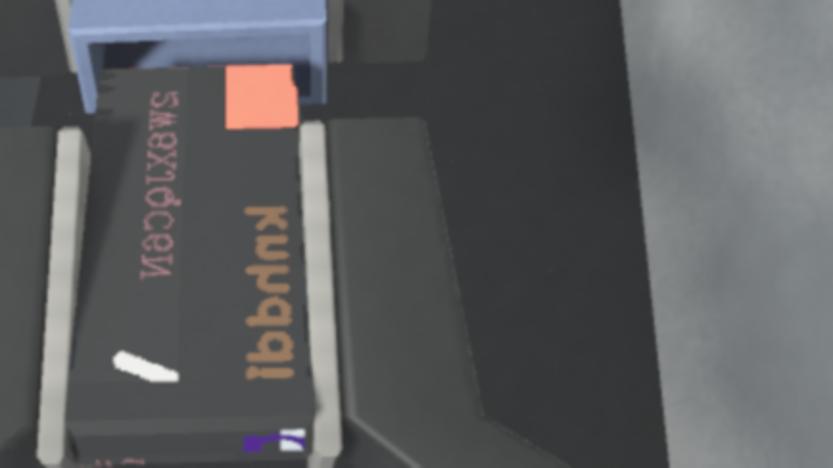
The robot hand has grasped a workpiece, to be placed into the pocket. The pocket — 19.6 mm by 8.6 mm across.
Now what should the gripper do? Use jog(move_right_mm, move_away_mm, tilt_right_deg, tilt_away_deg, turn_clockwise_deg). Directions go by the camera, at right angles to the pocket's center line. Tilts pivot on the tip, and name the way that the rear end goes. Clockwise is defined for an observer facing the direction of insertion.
jog(0.2, 0.1, 0, 0, -1)

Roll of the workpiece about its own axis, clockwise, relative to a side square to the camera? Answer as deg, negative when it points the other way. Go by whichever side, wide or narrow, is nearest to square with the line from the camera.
-3

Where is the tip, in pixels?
[198, 83]

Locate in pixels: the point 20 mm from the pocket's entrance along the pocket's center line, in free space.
[198, 267]

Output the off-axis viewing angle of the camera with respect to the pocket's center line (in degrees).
49°

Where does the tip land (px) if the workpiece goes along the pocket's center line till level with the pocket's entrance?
[199, 69]
